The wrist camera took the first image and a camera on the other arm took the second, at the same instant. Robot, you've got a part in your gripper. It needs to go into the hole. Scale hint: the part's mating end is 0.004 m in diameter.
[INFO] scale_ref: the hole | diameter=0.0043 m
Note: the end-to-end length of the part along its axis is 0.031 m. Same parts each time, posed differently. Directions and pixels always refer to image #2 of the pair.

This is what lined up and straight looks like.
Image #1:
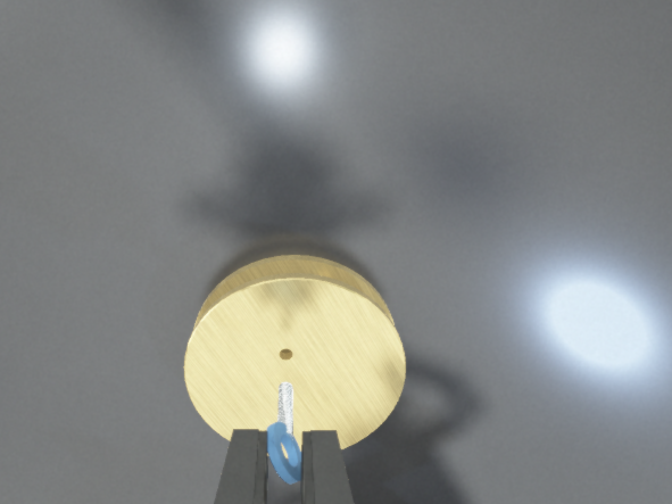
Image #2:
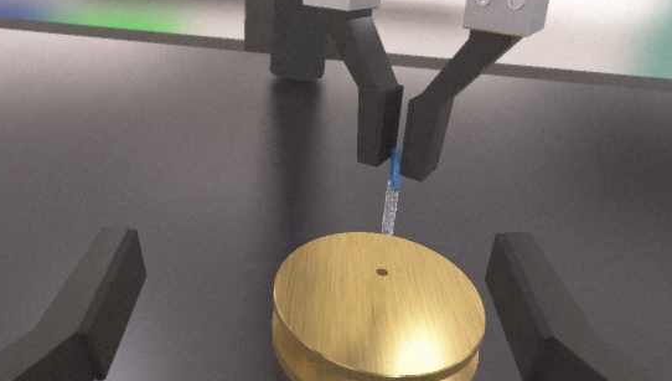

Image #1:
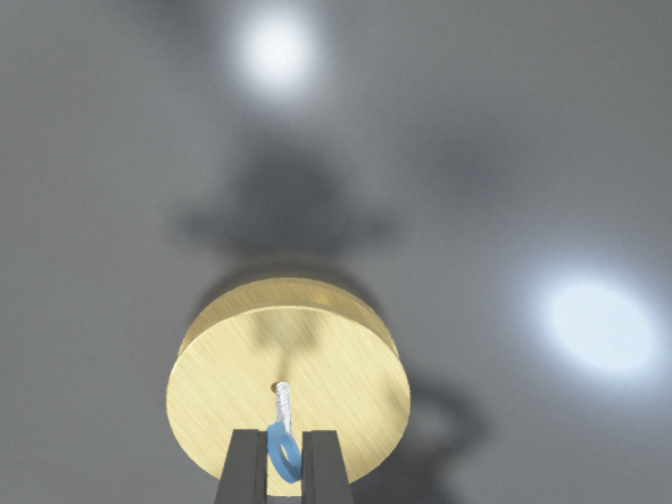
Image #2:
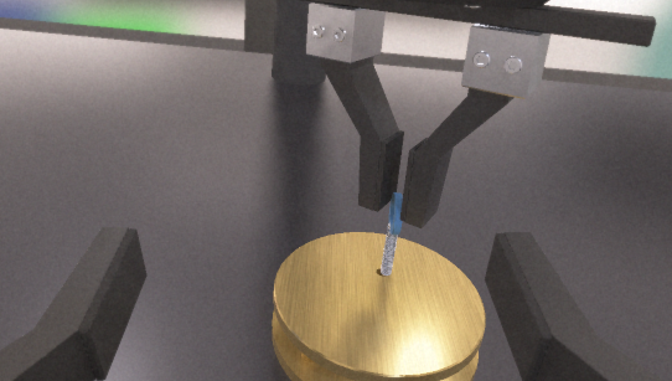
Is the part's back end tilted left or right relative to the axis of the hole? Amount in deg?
2° right

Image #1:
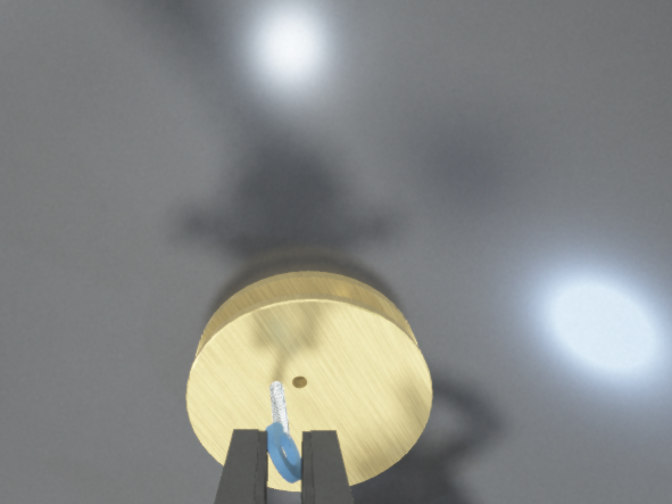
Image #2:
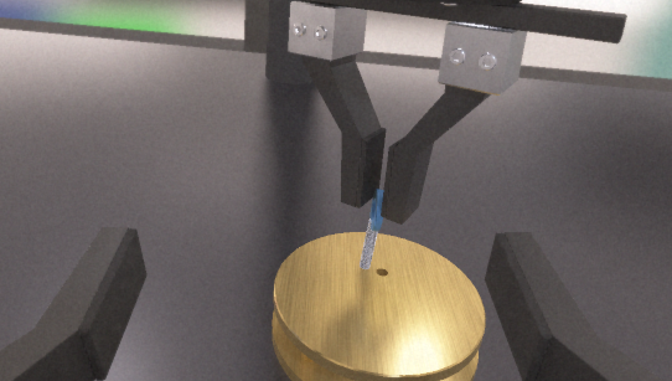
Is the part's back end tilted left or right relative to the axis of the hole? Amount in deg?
5° right

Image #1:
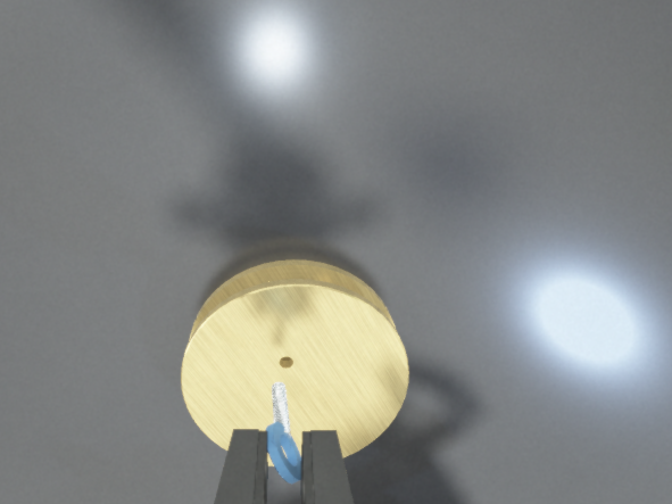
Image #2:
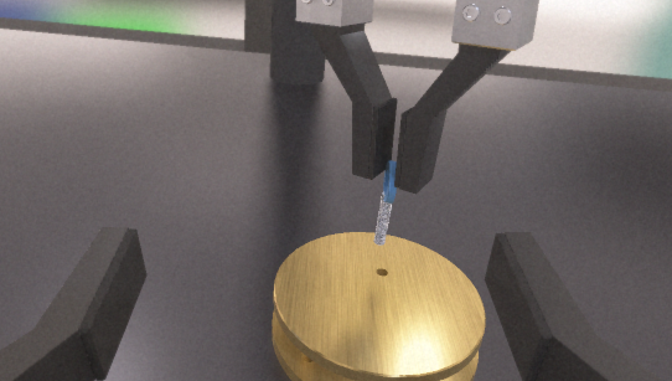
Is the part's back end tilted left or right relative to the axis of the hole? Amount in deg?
3° right

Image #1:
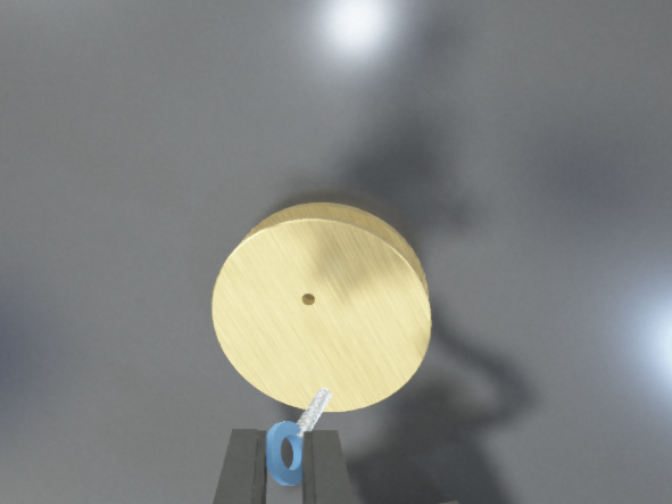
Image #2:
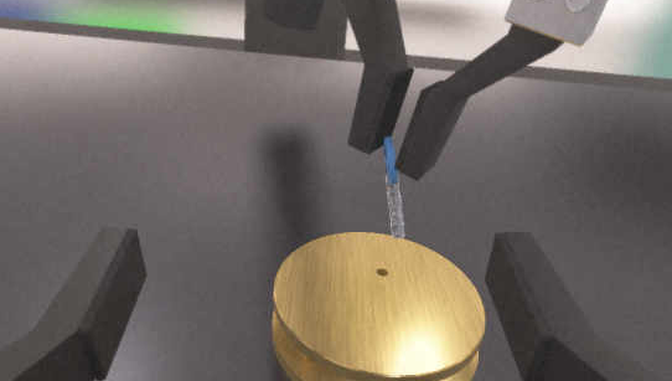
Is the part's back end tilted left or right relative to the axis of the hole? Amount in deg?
13° left

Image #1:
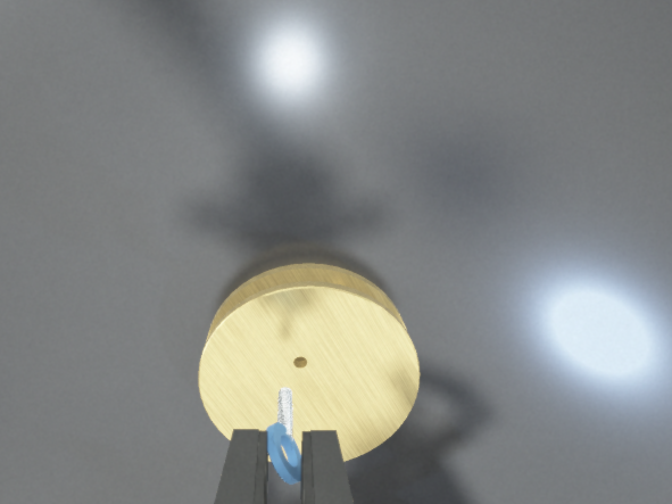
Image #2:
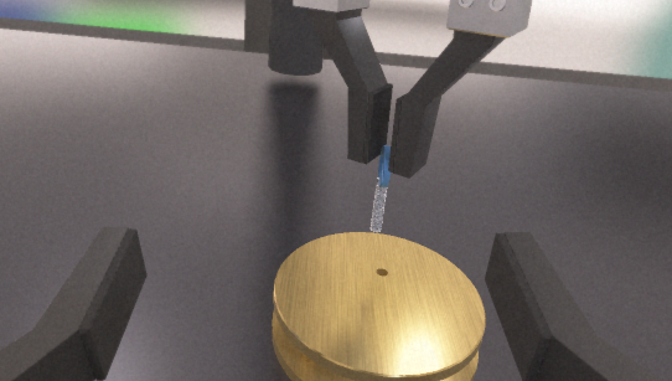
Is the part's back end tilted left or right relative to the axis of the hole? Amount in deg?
1° right
